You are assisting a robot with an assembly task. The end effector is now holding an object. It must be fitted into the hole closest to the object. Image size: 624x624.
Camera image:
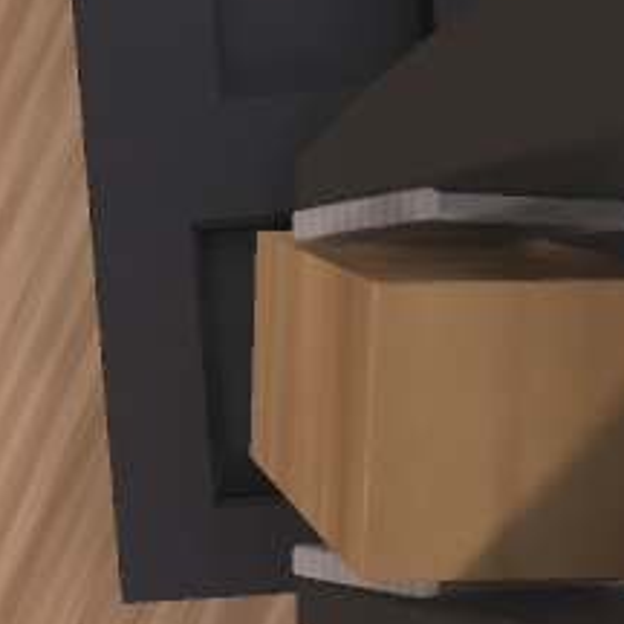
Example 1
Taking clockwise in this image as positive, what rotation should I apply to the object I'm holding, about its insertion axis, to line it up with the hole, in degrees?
-5°
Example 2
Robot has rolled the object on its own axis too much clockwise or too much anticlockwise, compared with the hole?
clockwise
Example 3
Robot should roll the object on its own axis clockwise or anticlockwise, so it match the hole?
anticlockwise
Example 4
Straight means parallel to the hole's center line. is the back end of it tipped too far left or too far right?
right
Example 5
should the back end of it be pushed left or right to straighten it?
left
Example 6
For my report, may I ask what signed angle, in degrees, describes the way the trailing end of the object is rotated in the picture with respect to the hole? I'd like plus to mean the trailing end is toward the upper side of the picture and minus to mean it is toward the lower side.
-11°
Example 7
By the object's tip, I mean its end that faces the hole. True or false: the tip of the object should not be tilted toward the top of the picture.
True
